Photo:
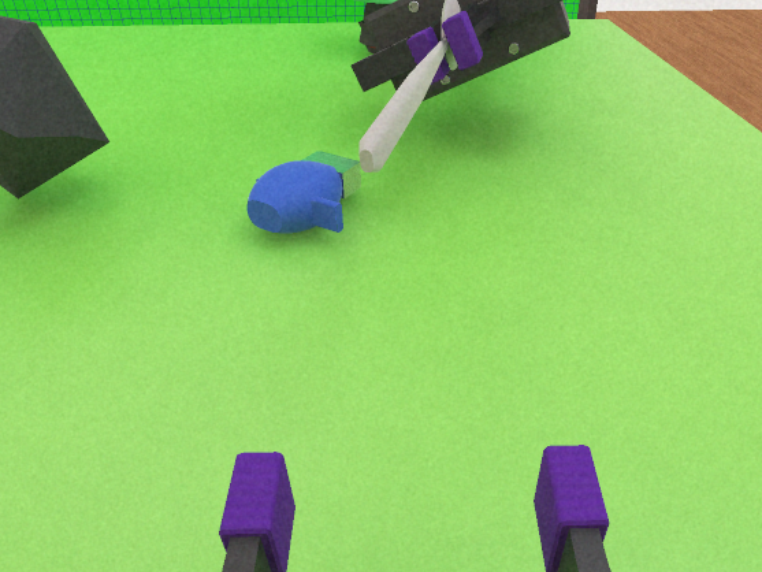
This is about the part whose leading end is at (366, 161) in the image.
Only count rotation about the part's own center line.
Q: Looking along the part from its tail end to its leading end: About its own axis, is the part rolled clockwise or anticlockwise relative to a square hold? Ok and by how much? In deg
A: anticlockwise, 19°
